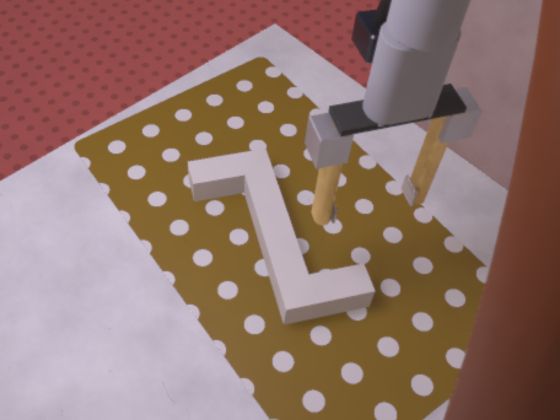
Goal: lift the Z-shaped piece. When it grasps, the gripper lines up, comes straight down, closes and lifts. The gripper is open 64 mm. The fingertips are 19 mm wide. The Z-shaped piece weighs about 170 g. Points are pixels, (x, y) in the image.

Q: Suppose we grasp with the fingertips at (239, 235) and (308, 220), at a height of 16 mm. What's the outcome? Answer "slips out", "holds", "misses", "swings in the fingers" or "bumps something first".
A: holds
